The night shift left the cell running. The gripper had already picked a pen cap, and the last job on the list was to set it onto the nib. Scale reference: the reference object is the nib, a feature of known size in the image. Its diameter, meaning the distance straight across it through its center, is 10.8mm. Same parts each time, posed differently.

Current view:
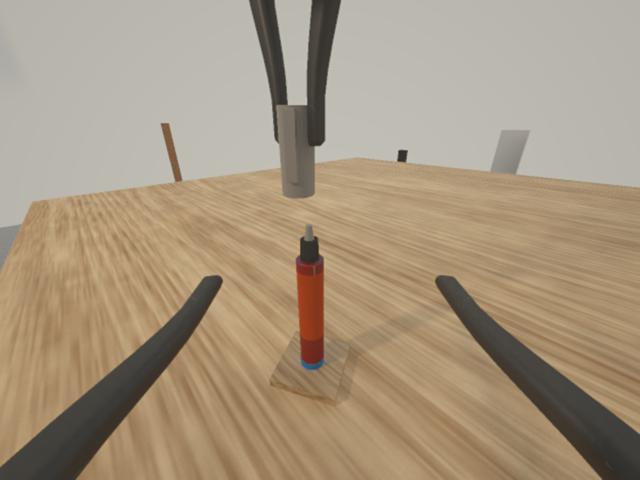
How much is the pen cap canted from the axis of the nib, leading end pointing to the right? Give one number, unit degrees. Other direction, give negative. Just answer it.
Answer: 0
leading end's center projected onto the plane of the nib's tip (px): (300, 225)

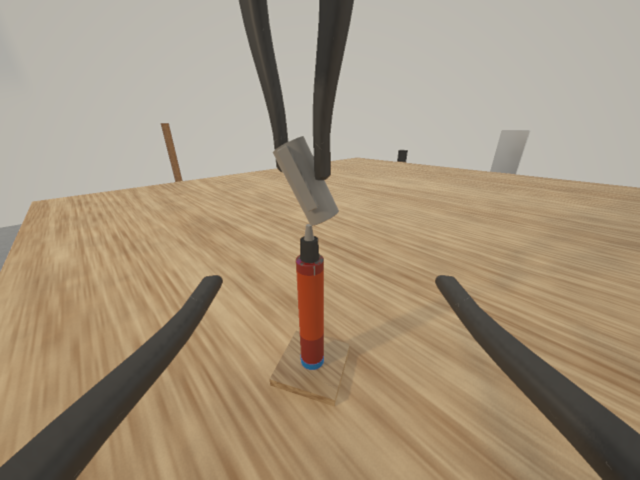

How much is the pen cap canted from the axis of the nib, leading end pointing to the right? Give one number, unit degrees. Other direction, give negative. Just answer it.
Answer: 26
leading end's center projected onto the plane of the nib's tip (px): (324, 228)

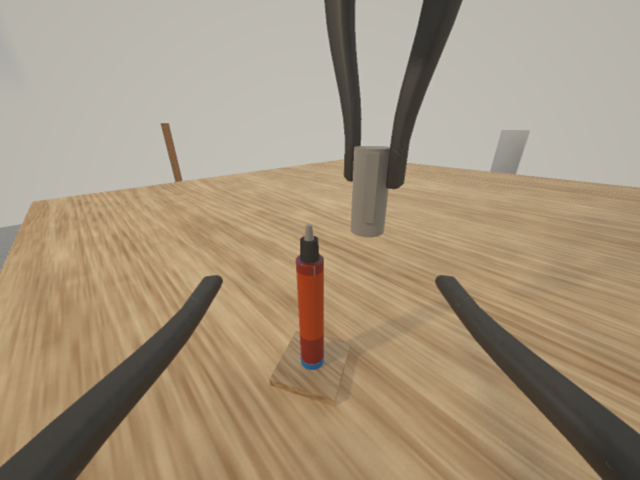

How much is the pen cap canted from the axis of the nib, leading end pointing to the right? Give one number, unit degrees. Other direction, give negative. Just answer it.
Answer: 0
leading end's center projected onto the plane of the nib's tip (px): (366, 232)

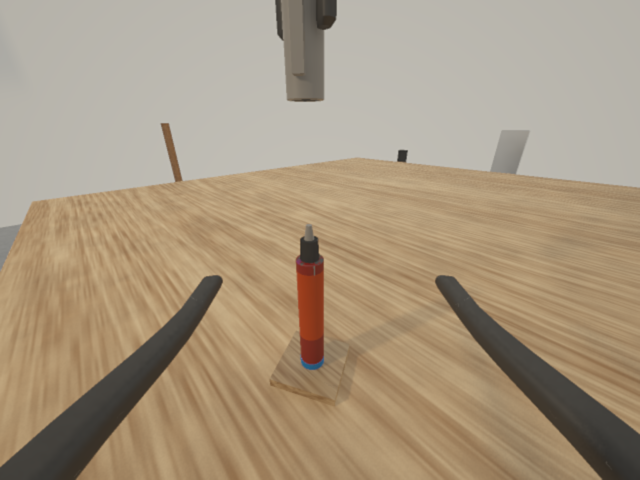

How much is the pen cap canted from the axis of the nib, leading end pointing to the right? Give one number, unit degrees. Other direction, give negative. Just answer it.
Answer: 0
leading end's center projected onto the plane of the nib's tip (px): (308, 225)

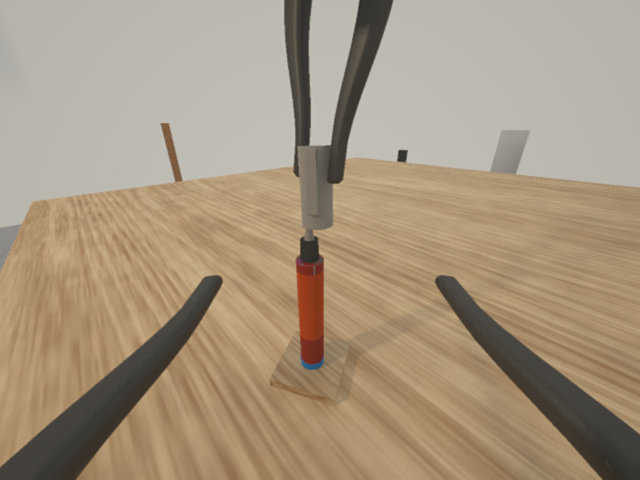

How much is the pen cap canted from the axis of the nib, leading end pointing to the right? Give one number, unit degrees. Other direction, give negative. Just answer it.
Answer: 1
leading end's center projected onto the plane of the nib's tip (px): (317, 226)

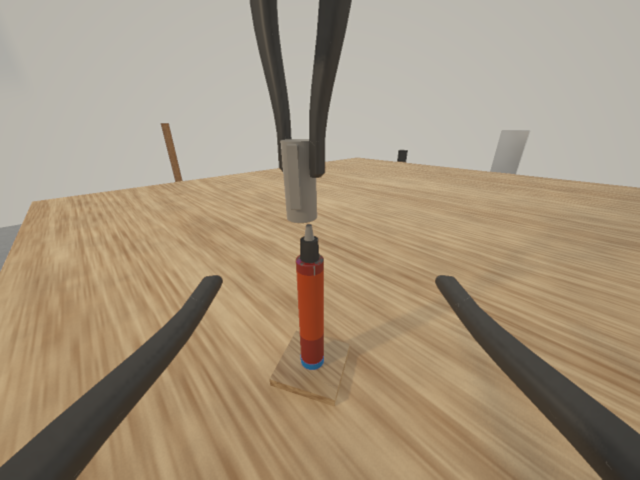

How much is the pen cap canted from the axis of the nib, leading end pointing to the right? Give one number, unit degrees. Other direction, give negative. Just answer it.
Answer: 1
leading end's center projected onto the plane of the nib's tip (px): (302, 223)

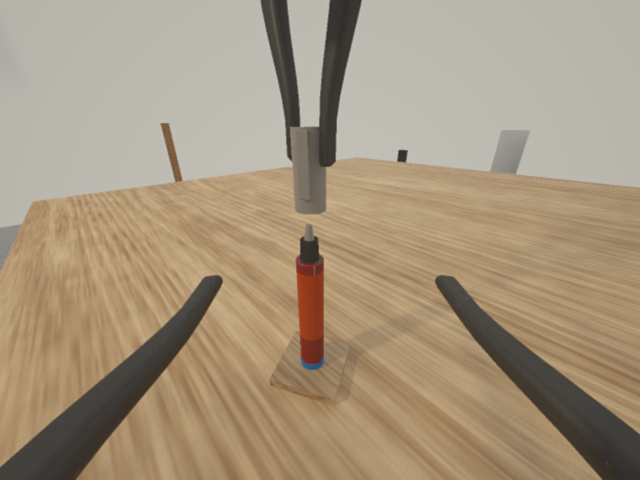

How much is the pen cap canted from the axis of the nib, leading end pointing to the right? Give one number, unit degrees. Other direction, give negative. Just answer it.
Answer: 0
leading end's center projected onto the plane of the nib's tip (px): (311, 225)

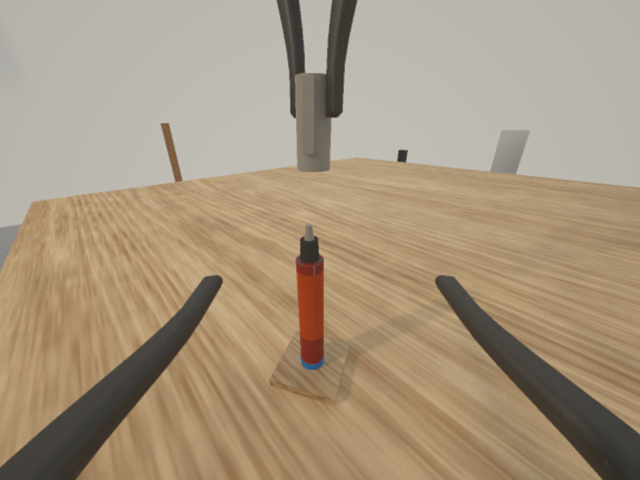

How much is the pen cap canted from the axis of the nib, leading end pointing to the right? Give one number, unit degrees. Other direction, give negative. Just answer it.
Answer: -1
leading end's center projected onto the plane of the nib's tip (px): (314, 223)
